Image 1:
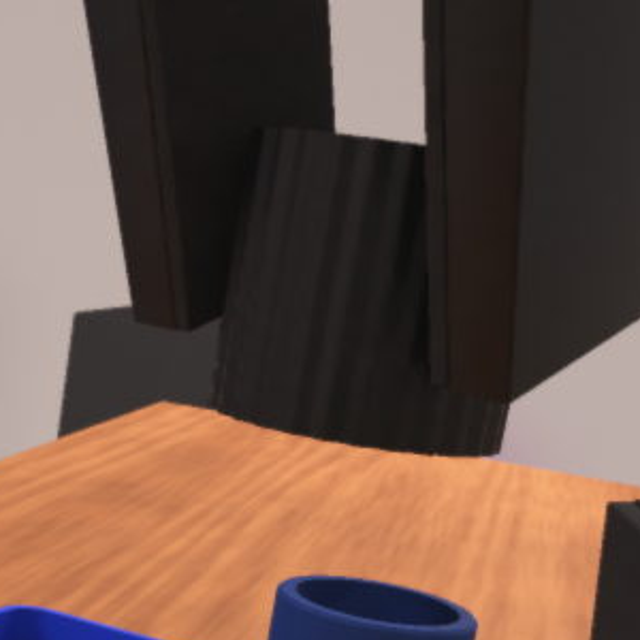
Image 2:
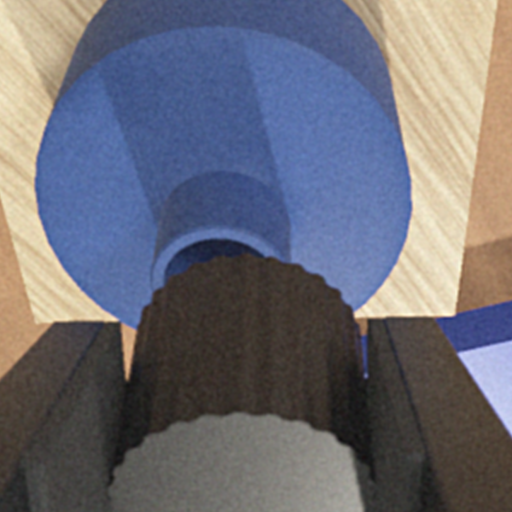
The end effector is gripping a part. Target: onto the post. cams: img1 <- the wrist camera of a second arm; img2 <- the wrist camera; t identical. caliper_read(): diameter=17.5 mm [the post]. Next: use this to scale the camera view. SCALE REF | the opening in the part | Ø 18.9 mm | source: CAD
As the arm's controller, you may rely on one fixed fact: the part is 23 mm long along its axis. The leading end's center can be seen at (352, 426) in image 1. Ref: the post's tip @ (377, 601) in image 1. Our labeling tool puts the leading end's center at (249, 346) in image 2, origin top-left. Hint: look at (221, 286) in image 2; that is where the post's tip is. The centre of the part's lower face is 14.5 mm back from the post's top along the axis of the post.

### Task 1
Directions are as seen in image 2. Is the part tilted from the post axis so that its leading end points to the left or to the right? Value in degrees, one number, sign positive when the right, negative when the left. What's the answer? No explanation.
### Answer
0.0
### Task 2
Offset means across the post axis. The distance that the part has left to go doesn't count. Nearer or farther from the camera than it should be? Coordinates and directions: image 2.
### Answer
nearer
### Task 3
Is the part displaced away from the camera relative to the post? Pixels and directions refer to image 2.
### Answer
No
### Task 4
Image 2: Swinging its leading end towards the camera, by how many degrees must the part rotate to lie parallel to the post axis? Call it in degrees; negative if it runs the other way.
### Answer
0.0
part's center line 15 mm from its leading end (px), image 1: (385, 245)
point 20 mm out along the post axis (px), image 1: (421, 371)
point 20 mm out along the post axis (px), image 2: (212, 399)
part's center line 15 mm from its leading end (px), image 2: (246, 446)
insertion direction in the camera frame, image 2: [-0.04, -0.69, 0.72]
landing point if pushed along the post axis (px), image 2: (252, 268)
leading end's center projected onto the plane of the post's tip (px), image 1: (322, 591)
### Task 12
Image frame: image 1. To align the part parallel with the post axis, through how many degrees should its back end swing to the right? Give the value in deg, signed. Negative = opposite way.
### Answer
0.0
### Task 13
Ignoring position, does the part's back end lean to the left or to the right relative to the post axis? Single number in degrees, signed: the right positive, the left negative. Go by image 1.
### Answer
0.0
